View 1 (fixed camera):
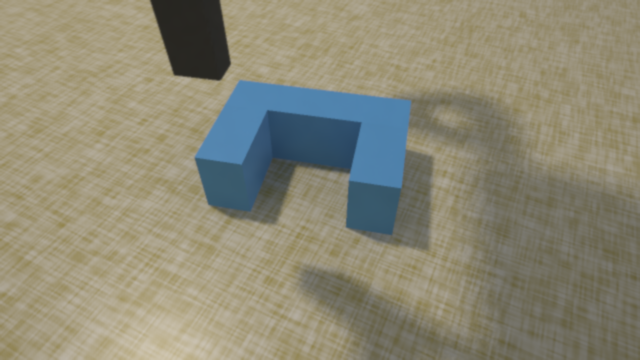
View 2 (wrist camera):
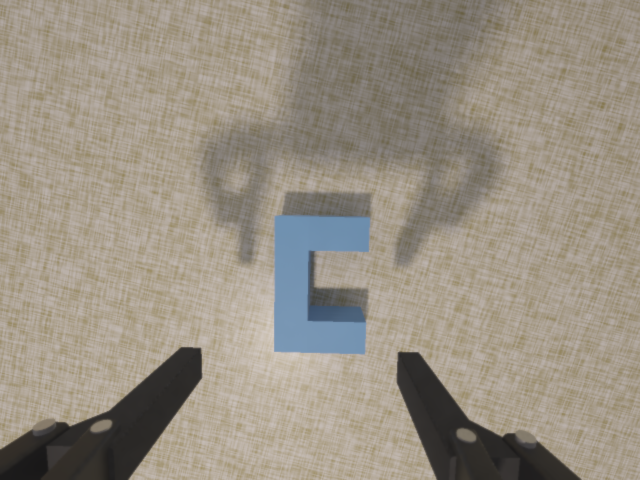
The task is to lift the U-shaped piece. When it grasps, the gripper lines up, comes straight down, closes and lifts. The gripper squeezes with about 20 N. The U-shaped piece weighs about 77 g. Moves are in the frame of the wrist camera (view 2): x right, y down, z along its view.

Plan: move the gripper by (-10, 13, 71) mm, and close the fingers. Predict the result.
A finger hits the U-shaped piece on the way in.

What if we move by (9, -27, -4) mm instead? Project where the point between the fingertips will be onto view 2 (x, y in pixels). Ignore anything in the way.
(319, 303)

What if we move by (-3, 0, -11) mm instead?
(289, 377)

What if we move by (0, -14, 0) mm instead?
(299, 331)

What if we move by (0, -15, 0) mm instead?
(299, 331)

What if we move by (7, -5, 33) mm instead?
(316, 331)

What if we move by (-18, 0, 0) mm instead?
(257, 365)

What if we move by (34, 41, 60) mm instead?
(360, 392)
